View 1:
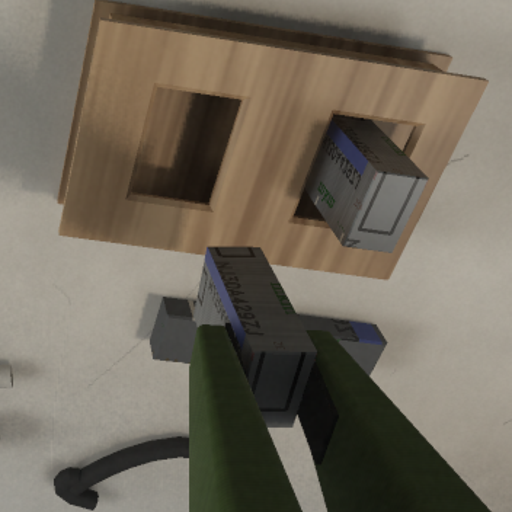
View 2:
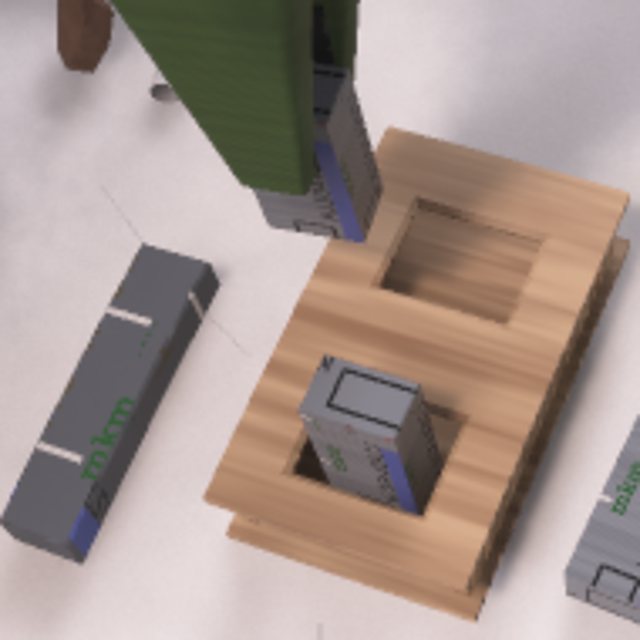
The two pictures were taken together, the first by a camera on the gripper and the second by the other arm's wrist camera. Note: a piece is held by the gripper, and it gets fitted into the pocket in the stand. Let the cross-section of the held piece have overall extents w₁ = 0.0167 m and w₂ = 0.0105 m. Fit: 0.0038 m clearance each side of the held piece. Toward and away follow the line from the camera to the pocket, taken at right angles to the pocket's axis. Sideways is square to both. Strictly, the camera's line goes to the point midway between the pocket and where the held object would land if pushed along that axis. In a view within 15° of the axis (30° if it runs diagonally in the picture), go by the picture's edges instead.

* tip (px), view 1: (225, 281)
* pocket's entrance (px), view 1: (185, 150)
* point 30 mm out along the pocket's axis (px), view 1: (211, 216)
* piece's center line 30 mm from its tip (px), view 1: (267, 376)
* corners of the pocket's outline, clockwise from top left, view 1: (158, 88), (244, 101), (210, 207), (131, 196)
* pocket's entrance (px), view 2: (460, 260)
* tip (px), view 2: (326, 208)
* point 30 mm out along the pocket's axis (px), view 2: (442, 163)
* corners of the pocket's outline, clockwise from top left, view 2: (417, 202), (543, 238), (505, 322), (377, 284)
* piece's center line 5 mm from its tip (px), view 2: (320, 192)
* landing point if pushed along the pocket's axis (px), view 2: (348, 278)
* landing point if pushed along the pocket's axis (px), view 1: (205, 228)

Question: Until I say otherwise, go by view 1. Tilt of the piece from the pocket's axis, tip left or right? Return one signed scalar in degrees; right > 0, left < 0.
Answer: -2

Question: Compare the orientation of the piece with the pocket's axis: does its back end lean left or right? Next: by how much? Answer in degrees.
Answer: right, 2°

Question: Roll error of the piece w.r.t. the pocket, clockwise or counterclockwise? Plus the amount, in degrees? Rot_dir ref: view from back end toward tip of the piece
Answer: counterclockwise, 7°

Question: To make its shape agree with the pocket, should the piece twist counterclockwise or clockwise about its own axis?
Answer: clockwise

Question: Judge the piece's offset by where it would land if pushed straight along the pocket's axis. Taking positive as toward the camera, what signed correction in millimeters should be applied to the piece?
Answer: +20 mm

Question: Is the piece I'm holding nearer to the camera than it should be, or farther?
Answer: It's farther than it should be.
